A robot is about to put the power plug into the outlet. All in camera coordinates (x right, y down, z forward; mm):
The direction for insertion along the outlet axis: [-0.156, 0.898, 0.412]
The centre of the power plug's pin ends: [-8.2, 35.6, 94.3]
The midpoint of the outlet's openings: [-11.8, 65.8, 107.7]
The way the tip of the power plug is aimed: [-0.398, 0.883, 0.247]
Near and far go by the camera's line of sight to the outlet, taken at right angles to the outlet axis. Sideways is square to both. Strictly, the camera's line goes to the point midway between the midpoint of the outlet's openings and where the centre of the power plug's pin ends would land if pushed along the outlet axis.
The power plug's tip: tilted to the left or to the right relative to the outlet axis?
Left
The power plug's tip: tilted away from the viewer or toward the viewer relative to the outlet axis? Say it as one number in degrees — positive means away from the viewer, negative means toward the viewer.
-9
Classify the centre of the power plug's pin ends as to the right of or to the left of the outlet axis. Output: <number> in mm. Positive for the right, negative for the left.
-2
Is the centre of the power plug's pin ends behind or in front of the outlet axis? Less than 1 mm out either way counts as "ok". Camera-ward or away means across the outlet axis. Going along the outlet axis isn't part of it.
ok
